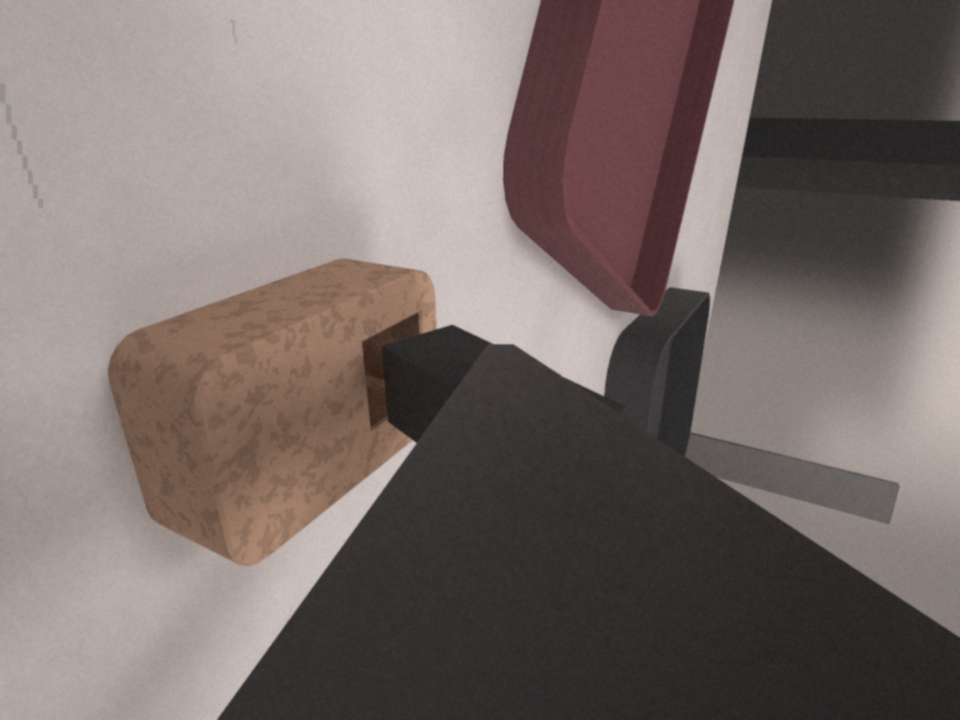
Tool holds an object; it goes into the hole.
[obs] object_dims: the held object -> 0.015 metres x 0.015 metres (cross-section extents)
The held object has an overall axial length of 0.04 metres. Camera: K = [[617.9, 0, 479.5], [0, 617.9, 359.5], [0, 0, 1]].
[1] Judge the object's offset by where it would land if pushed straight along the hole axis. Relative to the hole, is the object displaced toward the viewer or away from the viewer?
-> Toward the viewer
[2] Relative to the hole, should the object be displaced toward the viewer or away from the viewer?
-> Away from the viewer
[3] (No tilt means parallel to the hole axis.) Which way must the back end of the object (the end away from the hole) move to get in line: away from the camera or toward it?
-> Away from the camera
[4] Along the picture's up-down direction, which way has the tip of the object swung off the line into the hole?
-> Upward
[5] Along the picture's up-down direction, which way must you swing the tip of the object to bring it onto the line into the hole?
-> Downward
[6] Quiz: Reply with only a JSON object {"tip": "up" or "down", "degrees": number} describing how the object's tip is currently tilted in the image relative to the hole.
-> {"tip": "up", "degrees": 11.1}
